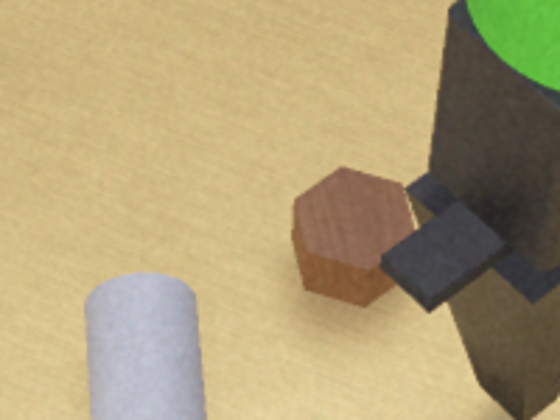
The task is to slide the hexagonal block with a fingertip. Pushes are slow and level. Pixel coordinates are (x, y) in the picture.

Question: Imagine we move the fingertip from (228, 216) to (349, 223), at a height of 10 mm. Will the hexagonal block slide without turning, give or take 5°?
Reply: No

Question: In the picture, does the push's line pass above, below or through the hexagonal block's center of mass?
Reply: Above it

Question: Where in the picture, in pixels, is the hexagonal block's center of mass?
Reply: (353, 236)

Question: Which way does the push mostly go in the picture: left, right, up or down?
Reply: right
